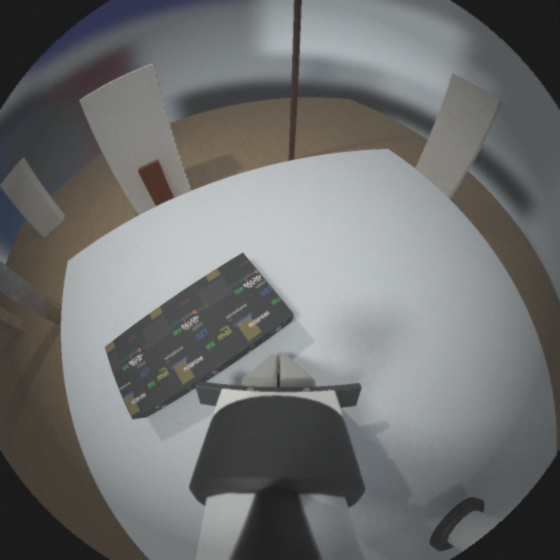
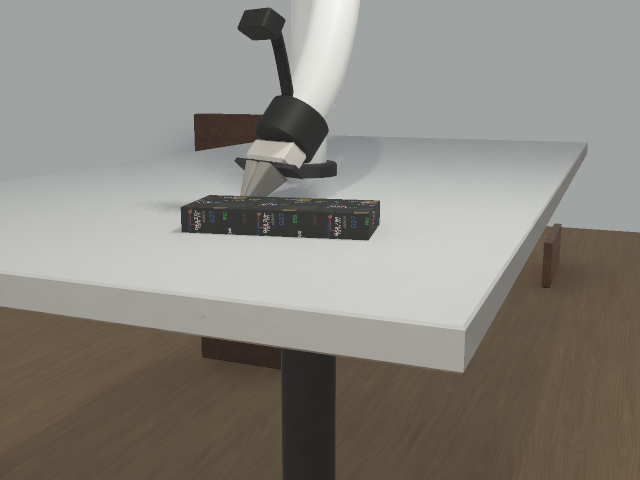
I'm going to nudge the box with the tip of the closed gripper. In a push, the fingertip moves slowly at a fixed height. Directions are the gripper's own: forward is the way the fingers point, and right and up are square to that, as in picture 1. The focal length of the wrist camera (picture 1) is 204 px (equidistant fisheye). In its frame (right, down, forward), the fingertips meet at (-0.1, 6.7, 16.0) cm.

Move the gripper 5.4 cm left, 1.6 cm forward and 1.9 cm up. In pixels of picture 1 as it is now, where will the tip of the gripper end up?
(218, 329)

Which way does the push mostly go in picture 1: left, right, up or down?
left

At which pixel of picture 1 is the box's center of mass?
(188, 339)

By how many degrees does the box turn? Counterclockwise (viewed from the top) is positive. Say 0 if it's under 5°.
17

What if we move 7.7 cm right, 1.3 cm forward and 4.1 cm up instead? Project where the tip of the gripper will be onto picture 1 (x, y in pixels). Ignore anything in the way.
(367, 309)

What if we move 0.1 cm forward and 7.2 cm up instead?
(279, 274)

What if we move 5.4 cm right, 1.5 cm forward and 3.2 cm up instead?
(342, 318)

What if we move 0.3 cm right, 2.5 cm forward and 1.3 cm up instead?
(282, 333)

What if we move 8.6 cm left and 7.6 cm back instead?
(138, 412)
